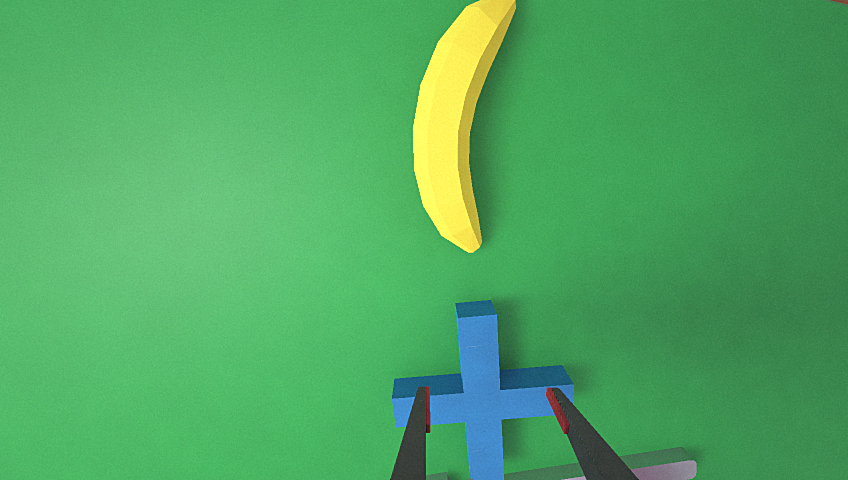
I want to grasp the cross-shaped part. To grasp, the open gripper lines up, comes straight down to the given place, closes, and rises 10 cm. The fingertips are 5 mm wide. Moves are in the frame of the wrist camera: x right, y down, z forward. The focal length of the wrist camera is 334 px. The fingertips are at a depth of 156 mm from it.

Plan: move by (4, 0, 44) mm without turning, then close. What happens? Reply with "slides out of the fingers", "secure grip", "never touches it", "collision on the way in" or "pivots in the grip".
secure grip

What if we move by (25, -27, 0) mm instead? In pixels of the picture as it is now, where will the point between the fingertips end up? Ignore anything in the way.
(542, 332)

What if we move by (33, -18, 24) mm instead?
(540, 336)

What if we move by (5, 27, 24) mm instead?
(488, 420)

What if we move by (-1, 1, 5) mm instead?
(483, 387)
